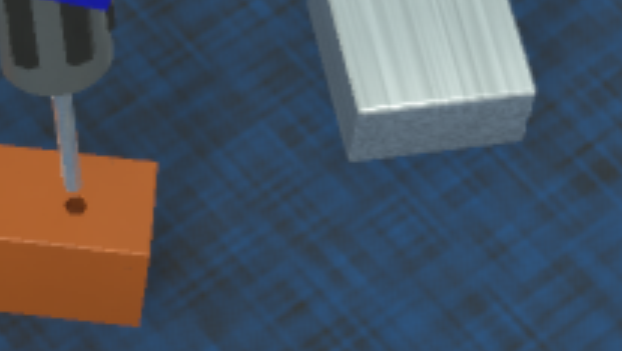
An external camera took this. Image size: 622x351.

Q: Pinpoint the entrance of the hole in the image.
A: (76, 205)
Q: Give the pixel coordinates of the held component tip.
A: (73, 186)
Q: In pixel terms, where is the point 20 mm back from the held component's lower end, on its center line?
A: (63, 108)
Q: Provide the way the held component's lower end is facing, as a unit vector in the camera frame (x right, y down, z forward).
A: [0.09, 0.77, 0.63]
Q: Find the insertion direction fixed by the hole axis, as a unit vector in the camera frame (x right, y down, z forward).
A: [-0.05, 0.63, 0.78]
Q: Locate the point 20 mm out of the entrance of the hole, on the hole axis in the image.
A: (82, 146)
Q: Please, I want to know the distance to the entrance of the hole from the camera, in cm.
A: 61.7 cm
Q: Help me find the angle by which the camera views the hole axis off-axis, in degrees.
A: 30
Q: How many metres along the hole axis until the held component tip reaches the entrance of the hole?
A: 0.006 m
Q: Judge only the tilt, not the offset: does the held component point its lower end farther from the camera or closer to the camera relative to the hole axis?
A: closer
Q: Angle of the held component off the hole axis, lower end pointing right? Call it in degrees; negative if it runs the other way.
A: 9
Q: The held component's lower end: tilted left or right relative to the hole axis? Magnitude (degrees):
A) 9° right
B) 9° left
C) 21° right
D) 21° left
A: A
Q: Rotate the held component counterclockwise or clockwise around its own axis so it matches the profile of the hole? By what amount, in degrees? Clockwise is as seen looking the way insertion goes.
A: Unclear from this view: probably between 17° clockwise and 25° counterclockwise. I'd look again from closer, or from another side.
